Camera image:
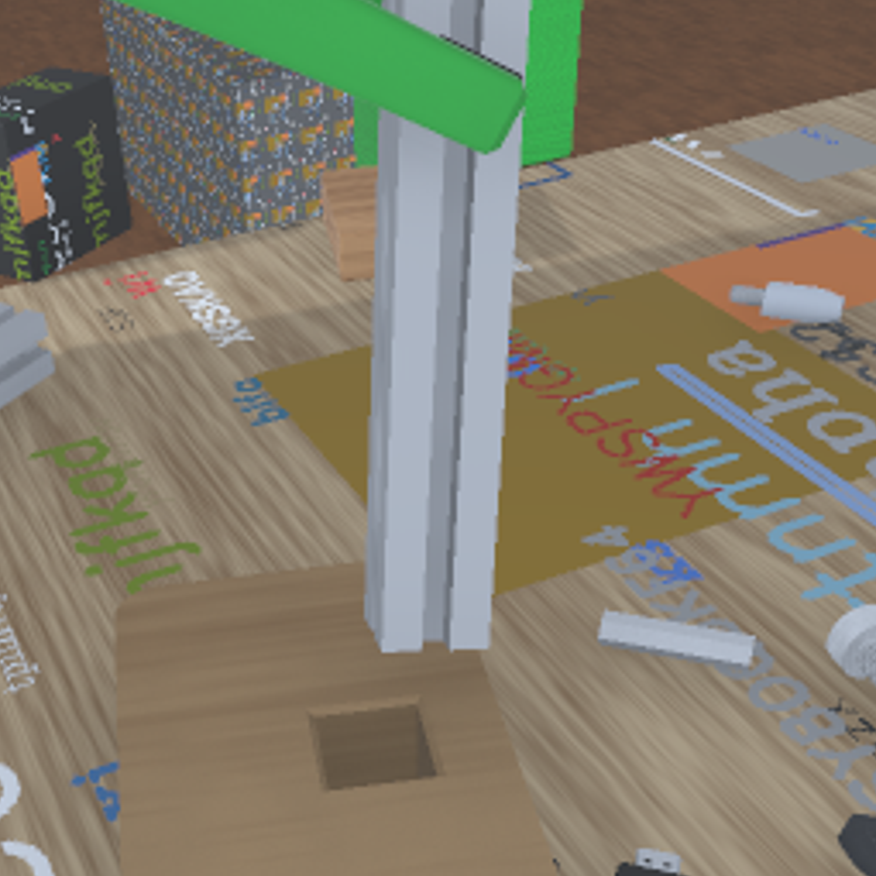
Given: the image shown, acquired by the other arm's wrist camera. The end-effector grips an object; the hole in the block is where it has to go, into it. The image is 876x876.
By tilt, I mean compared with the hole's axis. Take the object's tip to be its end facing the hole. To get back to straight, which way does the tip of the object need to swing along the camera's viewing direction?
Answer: Away from the camera
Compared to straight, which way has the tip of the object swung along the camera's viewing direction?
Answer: Toward the camera
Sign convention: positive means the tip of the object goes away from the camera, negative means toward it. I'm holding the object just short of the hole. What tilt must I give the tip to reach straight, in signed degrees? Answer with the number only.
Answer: 20
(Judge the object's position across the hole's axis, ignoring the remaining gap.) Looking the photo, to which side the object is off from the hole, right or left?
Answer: Right
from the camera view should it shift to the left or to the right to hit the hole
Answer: to the left
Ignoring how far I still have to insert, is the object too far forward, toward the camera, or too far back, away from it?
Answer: It's too far back.
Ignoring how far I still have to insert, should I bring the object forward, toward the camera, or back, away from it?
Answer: I should bring it forward.
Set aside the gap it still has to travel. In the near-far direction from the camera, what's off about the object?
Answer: It's too far from the camera.
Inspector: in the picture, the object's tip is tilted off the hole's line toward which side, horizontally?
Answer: Left
